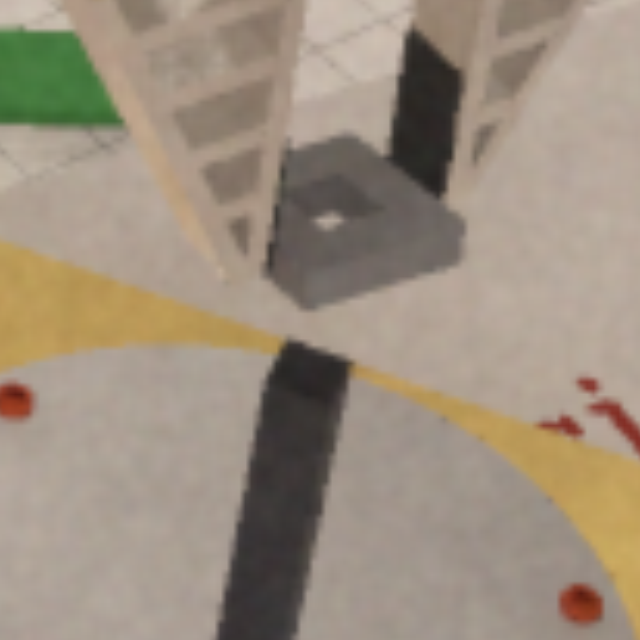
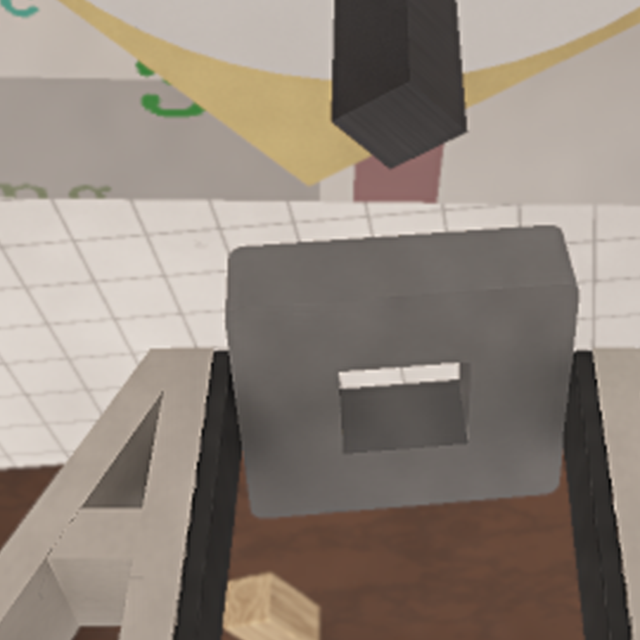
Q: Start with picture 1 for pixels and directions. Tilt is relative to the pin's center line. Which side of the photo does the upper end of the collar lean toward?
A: The left.

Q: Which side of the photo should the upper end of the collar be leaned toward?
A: The right.

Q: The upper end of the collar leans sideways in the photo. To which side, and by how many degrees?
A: Left, 4°

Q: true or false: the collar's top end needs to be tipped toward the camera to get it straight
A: true

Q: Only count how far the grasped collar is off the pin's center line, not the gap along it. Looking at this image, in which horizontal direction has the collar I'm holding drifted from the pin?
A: To the left.

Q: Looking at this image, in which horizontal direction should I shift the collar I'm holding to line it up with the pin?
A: To the right.
